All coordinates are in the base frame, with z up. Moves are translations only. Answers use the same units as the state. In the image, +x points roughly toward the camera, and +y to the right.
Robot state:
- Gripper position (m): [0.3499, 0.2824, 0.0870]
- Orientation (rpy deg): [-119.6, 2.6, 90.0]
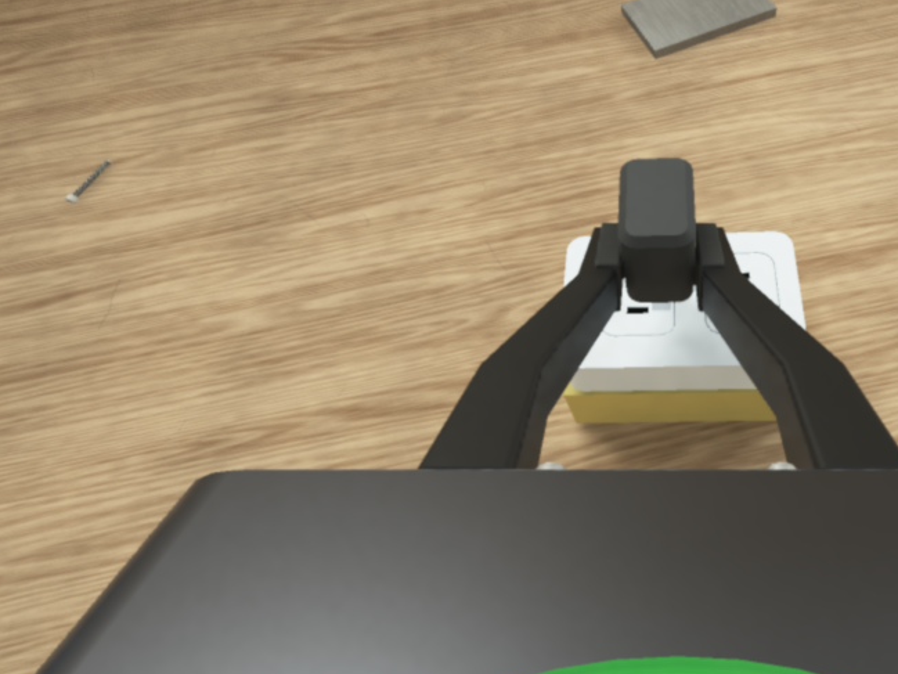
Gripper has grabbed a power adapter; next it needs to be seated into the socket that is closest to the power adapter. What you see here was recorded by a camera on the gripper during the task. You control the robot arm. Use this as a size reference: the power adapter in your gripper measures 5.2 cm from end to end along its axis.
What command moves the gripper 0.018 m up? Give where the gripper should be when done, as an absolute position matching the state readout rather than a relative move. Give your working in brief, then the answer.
Now at [0.3499, 0.2824, 0.0870]
Move by [0.0000, 0.0000, 0.0180]
x: 0.3499 + 0.0000 = 0.3499
y: 0.2824 + 0.0000 = 0.2824
z: 0.0870 + 0.0180 = 0.1050
So: [0.3499, 0.2824, 0.1050]

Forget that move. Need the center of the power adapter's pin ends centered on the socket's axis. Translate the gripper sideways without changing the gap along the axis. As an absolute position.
[0.3454, 0.2739, 0.0870]
